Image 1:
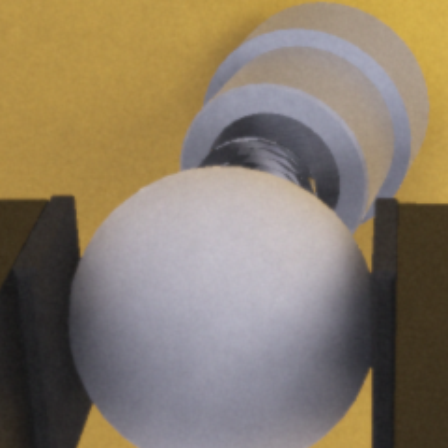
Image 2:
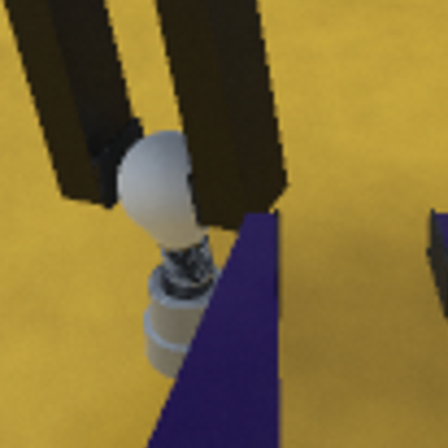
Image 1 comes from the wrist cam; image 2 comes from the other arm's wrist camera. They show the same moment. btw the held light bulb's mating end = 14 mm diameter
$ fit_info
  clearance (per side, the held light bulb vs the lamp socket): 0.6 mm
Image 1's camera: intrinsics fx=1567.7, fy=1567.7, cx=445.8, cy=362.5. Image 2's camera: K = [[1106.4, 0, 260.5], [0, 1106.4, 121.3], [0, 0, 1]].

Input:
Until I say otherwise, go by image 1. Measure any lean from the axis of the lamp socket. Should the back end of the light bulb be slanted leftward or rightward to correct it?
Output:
It should be slanted leftward.
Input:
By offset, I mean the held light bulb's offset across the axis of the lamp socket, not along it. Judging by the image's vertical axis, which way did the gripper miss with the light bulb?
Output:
Down
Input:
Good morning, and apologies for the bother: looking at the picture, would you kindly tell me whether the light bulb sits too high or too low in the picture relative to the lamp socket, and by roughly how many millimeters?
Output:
Too low, by 1 mm
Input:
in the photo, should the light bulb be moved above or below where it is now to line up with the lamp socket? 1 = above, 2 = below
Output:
1
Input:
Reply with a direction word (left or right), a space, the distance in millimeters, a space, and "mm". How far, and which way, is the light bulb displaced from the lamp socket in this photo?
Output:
left 1 mm
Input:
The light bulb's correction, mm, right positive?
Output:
1 mm
